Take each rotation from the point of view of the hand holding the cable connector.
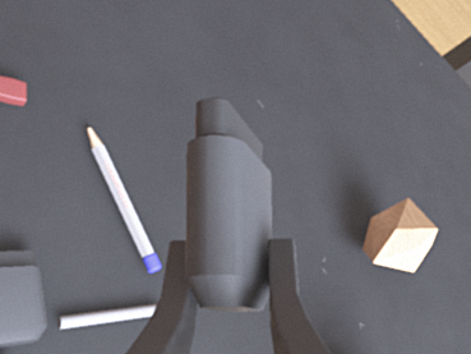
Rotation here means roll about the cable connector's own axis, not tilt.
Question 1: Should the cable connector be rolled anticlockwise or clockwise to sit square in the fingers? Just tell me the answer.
clockwise
